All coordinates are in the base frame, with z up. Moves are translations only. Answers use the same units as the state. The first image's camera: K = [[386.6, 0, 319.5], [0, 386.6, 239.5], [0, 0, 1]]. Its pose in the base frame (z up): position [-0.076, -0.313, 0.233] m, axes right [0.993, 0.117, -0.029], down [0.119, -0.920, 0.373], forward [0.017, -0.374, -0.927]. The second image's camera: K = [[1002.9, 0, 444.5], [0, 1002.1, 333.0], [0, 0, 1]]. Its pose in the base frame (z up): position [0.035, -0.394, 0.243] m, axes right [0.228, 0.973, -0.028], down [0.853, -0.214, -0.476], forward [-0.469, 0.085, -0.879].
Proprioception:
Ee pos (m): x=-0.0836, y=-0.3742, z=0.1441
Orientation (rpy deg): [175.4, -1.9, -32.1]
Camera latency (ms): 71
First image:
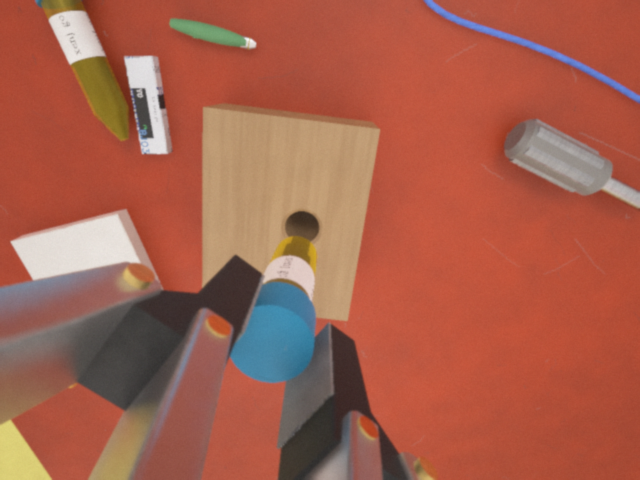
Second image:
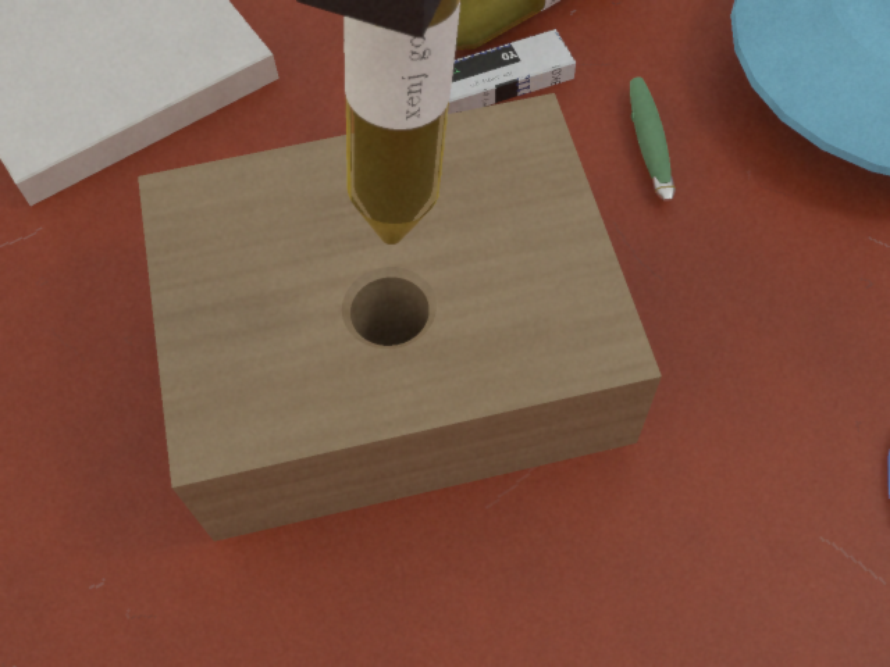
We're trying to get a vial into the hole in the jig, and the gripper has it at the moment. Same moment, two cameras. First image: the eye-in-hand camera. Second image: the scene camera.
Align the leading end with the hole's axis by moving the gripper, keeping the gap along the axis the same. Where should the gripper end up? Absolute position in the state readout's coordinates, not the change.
x=-0.0843, y=-0.3768, z=0.1441
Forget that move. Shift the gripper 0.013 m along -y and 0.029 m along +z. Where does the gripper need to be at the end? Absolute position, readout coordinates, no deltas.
x=-0.0836, y=-0.3872, z=0.1731
